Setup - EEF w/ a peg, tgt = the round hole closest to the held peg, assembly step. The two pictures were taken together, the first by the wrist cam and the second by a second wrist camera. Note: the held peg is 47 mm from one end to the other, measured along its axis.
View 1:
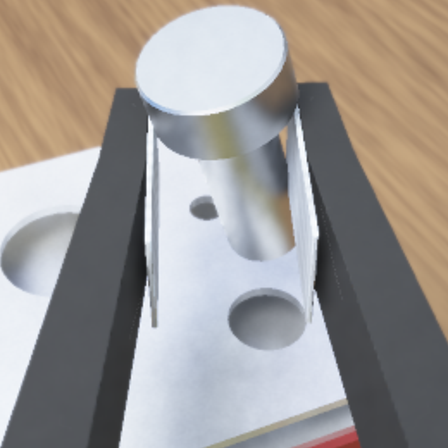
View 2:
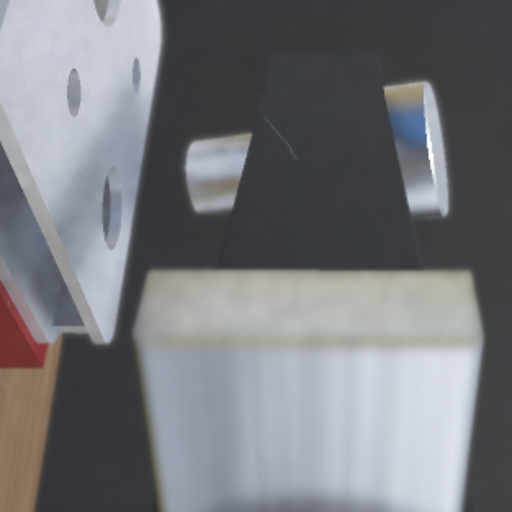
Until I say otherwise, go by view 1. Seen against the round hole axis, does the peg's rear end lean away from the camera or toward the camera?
Toward

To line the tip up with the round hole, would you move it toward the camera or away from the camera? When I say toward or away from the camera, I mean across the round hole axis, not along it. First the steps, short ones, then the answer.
View 1: tip at (265, 229), round hole at (267, 318)
View 2: tip at (200, 179), round hole at (112, 208)
Let g be the gap along the axis, d the offset away from view 1's camera, and s the offset to the right in view 1
s ≈ -1.0 mm
In view 1 it looks 17.2 mm out along the axis: 0.63 g + 0.78 d = 17.2
In view 2 it looks 16.8 mm out along the axis: 0.97 g + 0.2 d + 0.12 s = 16.8
Solving: g = 15.5 mm, d = 9.6 mm
So: Toward

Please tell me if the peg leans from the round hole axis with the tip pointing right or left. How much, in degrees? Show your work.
Tip at (265, 229)
30 mm back along its center line: (232, 127)
If it were straight, that would be at (269, 111)
The difference has a component of 36.1 px left
At about 5.66 px/mm, that's 36.1 / 5.66 = 6.4 mm
Its rear end leans asin(6.4 / 30) = 12° that way, so its tip points right
So: 12° right

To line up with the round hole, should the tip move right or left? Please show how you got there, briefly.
Tip at (265, 229), round hole at (267, 318)
Gap along the axis ≈ 15.5 mm
Pushed straight in, it lands at (263, 281)
Its miss has a component of 4.9 px left
Scale that way ≈ 4.91 px/mm
Offset = 4.9 / 4.91 = 1.0 mm
So: Right
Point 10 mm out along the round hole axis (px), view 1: (268, 285)
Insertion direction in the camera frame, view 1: [0.02, 0.77, 0.64]
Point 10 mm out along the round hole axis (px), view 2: (165, 208)
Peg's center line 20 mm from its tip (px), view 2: (297, 166)
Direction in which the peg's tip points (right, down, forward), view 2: [-0.97, 0.13, 0.20]
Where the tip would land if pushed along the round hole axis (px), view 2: (122, 178)

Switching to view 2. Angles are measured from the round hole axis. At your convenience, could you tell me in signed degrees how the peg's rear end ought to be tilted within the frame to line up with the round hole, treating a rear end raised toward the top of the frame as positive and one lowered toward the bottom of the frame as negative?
-7°

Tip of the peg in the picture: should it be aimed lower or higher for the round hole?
higher
